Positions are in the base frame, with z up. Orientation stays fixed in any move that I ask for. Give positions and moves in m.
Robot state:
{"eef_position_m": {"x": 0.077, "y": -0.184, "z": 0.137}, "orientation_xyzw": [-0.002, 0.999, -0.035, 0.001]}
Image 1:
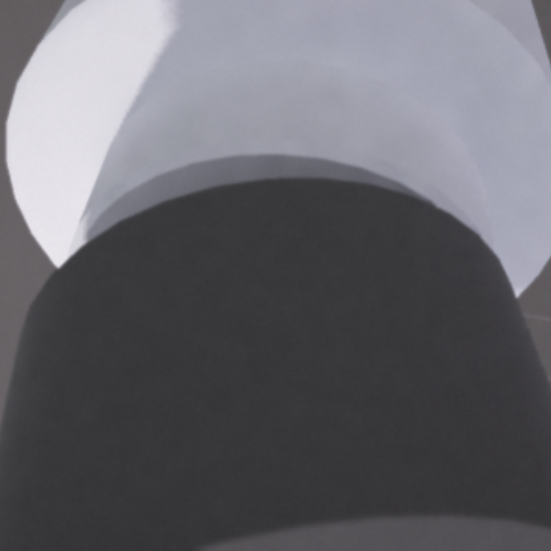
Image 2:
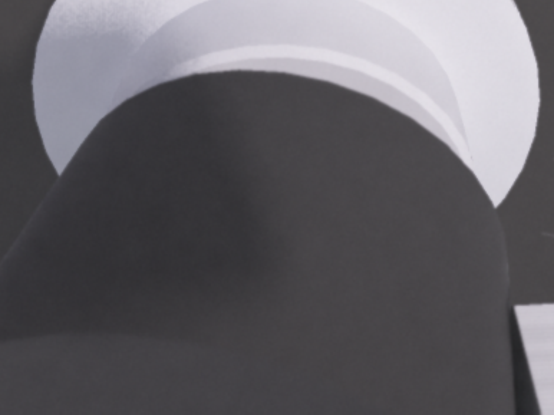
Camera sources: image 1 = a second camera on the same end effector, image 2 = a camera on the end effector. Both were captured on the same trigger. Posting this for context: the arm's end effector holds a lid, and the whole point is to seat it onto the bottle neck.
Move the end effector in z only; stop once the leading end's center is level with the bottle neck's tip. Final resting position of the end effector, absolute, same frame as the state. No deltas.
{"x": 0.077, "y": -0.184, "z": 0.131}
